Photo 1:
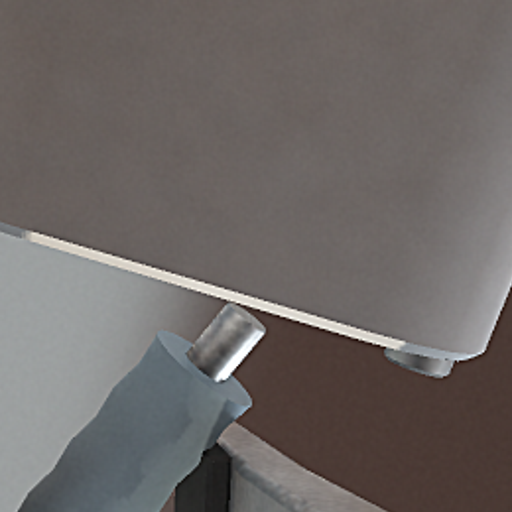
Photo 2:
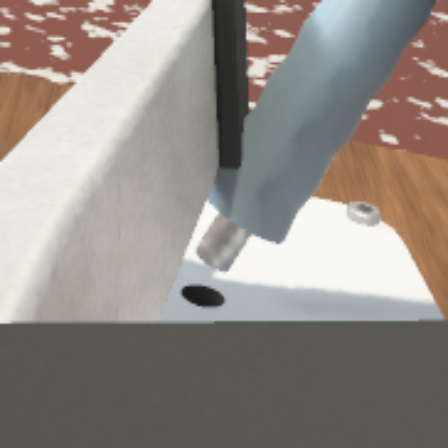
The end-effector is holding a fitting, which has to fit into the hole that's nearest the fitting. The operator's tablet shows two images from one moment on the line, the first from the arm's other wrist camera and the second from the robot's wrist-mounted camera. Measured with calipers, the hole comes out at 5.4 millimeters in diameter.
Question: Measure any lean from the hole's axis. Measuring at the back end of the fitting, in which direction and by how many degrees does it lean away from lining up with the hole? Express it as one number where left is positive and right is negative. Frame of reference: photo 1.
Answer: +20°
